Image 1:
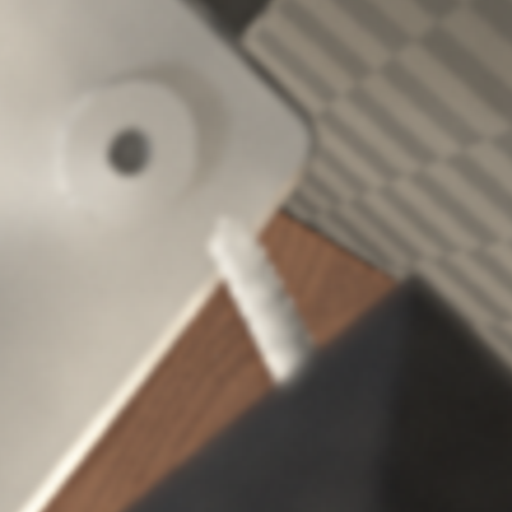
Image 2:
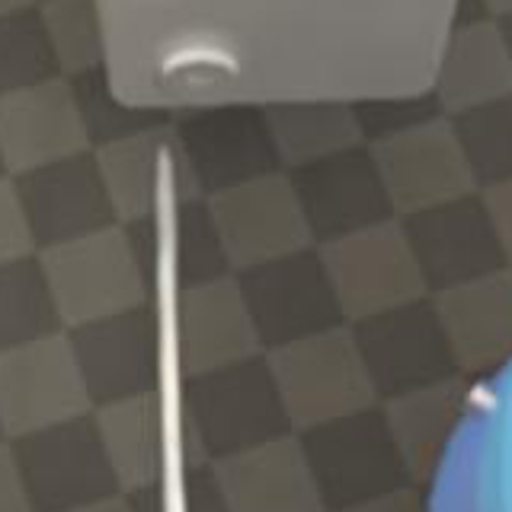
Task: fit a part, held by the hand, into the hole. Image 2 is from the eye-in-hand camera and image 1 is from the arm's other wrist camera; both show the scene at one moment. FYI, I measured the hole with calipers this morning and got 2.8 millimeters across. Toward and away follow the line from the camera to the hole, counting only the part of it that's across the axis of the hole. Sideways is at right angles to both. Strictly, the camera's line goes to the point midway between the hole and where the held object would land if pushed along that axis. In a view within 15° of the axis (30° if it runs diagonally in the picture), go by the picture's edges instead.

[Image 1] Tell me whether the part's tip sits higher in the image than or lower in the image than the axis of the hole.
lower

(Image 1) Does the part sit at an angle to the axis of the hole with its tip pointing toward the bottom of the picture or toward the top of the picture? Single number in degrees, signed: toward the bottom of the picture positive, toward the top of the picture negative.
-11

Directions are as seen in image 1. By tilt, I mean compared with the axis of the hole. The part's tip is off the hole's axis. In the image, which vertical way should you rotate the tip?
Down

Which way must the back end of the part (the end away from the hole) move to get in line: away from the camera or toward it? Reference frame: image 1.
Away from the camera

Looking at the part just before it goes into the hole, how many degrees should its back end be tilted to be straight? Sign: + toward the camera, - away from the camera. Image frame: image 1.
-4°

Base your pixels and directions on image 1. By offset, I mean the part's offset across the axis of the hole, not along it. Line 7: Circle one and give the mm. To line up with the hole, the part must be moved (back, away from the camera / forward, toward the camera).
Forward, toward the camera, 4.2 mm

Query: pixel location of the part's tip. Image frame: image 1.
(222,222)

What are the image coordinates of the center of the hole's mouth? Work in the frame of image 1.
(130,152)

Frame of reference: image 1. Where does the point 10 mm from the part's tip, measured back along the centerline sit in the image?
(254,283)

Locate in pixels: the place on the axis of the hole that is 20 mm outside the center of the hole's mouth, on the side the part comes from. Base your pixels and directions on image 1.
(238,202)

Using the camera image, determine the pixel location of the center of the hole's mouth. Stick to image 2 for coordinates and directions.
(199,79)

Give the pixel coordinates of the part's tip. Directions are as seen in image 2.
(162,146)

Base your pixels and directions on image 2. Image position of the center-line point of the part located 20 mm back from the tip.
(167,302)

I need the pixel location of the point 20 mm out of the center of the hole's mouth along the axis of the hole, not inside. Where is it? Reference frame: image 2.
(206,247)

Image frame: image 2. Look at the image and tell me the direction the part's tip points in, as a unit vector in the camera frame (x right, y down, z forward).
[-0.05, -0.90, 0.43]

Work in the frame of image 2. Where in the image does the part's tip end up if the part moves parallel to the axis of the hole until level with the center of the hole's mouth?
(160,80)

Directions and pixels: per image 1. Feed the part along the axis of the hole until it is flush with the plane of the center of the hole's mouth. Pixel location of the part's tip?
(180,201)
